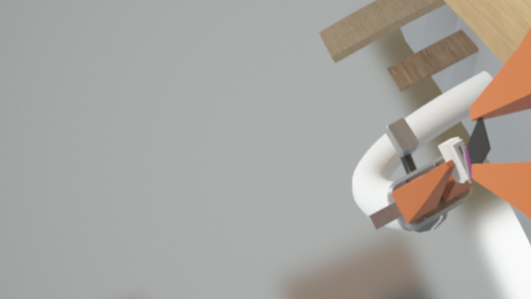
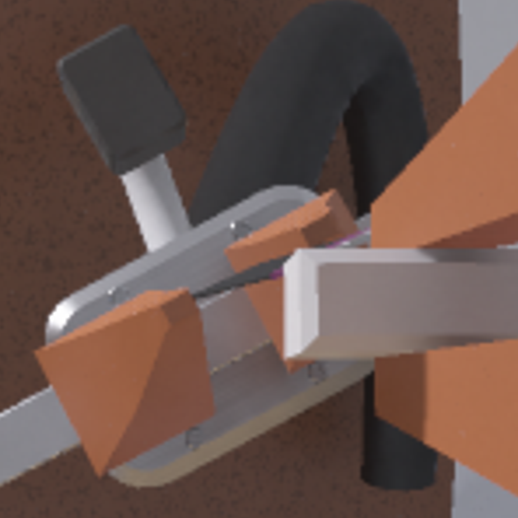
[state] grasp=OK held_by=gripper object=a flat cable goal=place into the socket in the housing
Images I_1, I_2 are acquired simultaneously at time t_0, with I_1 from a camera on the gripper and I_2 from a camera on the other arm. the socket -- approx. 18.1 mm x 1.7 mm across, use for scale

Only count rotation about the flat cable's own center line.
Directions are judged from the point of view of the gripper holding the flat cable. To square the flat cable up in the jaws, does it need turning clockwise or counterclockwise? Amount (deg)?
clockwise, 6°
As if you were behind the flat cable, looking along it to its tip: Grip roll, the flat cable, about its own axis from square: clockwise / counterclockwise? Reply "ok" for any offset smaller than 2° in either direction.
counterclockwise
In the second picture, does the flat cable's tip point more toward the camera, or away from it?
toward
